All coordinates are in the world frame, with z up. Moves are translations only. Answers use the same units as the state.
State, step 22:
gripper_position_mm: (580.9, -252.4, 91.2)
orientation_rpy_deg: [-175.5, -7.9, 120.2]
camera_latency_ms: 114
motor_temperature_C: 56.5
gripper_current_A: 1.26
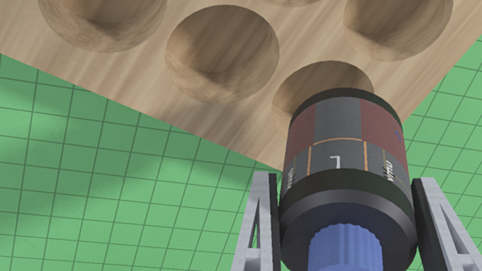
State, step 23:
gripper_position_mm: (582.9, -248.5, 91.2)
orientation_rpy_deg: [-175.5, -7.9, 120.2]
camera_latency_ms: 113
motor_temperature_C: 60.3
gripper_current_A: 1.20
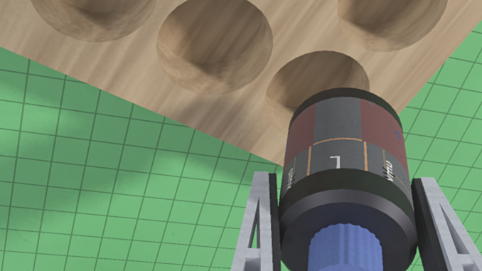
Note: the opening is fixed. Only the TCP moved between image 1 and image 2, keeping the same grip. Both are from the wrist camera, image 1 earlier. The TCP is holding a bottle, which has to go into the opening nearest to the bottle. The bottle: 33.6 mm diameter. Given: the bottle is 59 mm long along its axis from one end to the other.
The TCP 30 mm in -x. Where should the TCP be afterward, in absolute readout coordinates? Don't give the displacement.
(552.9, -248.5, 91.2)

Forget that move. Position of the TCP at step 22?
(580.9, -252.4, 91.2)
